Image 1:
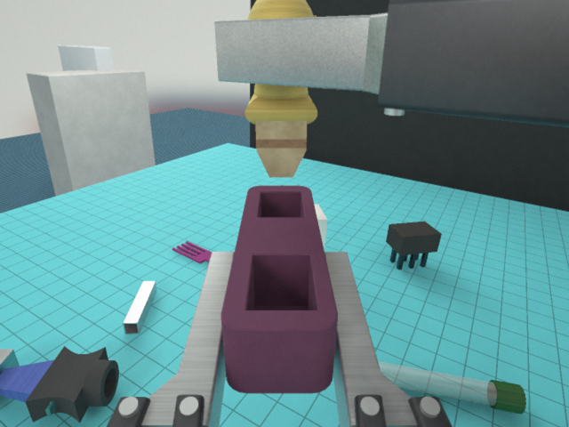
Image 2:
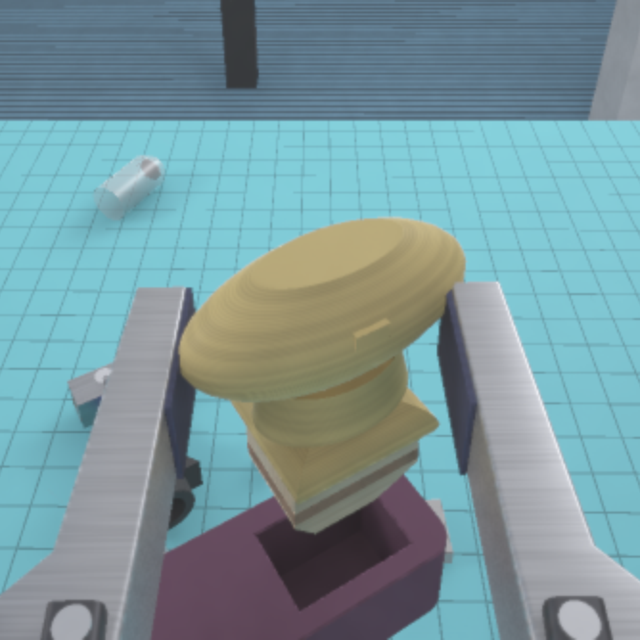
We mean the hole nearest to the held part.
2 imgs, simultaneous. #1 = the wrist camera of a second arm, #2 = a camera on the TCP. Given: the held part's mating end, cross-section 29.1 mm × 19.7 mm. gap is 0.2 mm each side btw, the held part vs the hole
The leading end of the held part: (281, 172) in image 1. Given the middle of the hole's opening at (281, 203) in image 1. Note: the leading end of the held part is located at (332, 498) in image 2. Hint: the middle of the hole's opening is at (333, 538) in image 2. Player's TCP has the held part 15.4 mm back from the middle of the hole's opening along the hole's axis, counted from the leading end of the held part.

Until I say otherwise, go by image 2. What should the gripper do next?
It's lined up and straight, so push it straight in.

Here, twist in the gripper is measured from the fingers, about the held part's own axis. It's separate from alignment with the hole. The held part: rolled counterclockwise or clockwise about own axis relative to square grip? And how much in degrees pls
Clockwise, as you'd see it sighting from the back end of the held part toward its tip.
Counterclockwise, 31°
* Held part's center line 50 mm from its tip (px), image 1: (280, 50)
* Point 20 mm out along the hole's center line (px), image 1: (281, 162)
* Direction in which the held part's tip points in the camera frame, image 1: [0.00, 0.91, 0.42]
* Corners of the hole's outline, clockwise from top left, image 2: (255, 534), (362, 476), (411, 542), (299, 610)
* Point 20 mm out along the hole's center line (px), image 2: (332, 485)
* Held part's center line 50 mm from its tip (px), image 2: (331, 332)
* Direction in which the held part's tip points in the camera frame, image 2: [0.03, 0.83, 0.55]
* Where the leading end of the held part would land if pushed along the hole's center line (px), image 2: (333, 538)
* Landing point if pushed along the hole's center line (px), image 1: (281, 203)
